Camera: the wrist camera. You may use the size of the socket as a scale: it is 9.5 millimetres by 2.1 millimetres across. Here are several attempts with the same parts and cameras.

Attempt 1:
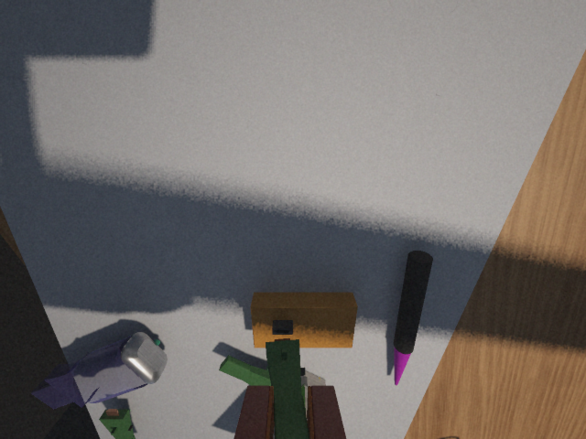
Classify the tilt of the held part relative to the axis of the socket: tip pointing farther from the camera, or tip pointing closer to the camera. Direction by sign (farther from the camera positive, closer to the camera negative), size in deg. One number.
14

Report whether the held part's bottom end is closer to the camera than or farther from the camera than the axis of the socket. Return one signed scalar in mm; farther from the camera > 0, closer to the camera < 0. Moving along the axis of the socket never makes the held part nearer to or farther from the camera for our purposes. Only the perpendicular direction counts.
0.0
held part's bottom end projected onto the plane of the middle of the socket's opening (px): [282, 331]
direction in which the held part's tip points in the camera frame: [-0.11, -0.17, 0.98]
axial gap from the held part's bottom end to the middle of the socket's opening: 6.1 mm

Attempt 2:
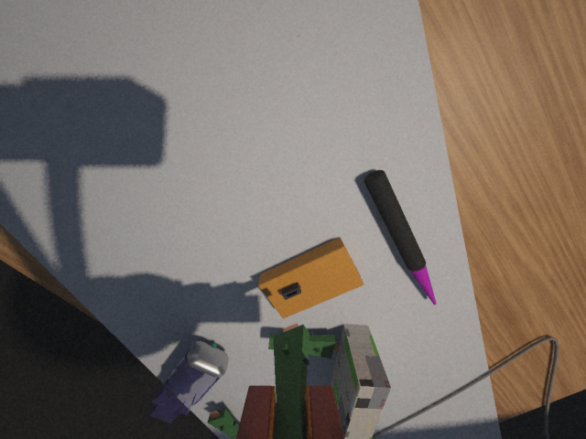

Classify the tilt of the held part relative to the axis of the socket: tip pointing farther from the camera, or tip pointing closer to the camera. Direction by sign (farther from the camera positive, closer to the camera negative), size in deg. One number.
0

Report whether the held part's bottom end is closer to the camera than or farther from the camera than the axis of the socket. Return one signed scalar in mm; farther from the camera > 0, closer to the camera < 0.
0.0
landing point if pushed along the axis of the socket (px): [291, 294]
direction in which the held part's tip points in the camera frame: [0.00, -0.39, 0.92]
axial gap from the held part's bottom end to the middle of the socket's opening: 27.5 mm

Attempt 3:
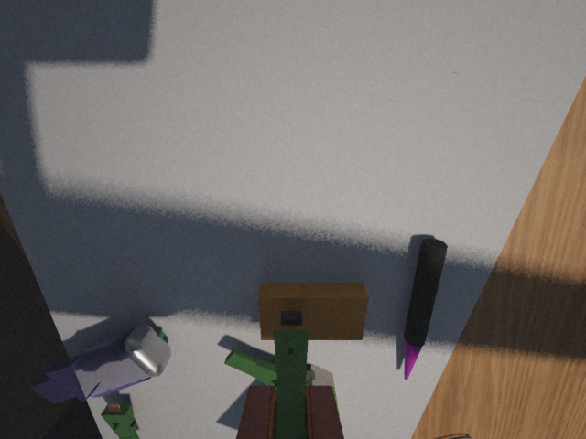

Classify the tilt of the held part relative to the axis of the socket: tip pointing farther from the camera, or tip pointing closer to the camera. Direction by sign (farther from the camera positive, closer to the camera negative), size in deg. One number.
0

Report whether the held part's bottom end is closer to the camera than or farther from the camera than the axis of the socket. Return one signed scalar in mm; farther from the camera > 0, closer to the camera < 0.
0.0
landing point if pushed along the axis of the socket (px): [291, 322]
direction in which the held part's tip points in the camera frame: [0.00, -0.39, 0.92]
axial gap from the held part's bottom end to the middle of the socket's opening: 3.4 mm

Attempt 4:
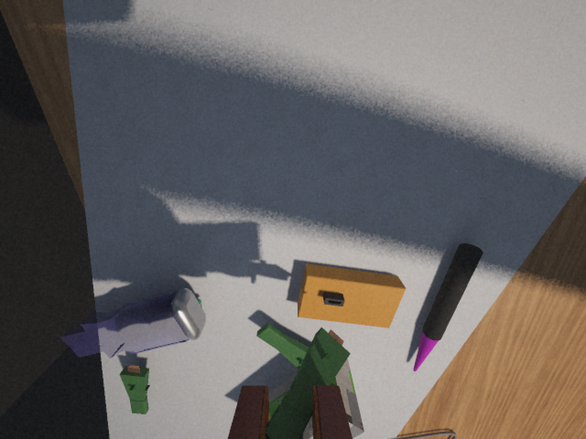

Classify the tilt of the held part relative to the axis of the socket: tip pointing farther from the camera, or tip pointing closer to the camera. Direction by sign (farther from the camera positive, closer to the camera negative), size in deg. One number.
8

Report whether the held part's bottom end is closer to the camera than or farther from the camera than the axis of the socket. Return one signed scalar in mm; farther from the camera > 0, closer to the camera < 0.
2.2
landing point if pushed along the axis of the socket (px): [330, 305]
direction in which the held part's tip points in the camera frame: [0.53, -0.33, 0.78]
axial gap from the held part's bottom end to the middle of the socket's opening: 22.7 mm

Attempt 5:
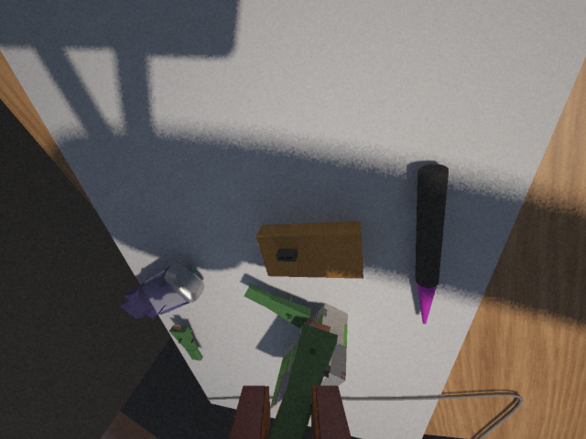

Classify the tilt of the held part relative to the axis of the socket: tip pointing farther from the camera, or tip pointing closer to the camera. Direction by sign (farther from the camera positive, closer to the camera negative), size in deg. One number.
1

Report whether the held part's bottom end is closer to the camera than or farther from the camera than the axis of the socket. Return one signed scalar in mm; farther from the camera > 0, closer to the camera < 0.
16.1
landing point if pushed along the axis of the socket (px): [327, 288]
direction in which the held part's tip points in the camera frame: [0.36, -0.47, 0.81]
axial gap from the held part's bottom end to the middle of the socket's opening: 27.2 mm

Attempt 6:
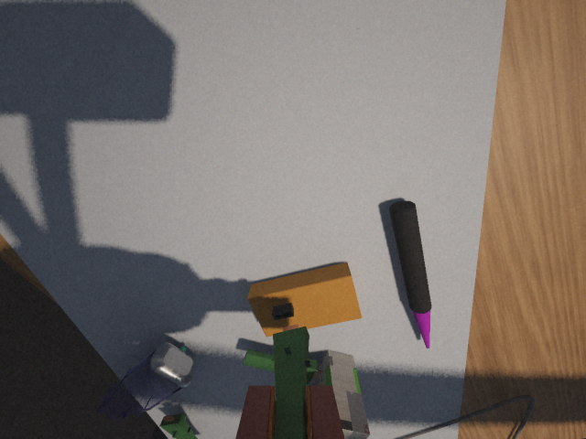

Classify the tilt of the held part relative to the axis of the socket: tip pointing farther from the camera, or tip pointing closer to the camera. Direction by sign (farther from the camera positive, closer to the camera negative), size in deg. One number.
2

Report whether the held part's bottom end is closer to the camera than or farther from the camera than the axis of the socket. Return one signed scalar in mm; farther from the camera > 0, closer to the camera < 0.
-0.8
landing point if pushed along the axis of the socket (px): [291, 315]
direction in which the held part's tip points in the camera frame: [0.00, -0.39, 0.92]
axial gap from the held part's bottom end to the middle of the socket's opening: 8.5 mm

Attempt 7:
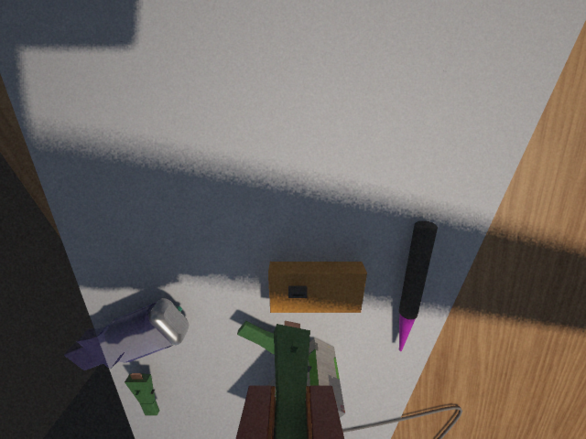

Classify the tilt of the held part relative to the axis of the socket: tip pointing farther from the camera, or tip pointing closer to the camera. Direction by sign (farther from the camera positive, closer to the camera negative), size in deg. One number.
-3

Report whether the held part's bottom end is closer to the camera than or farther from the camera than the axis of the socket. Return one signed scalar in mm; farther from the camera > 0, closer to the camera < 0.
-0.9
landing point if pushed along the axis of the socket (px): [292, 294]
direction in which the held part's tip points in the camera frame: [0.01, -0.46, 0.89]
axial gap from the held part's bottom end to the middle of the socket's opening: 23.5 mm
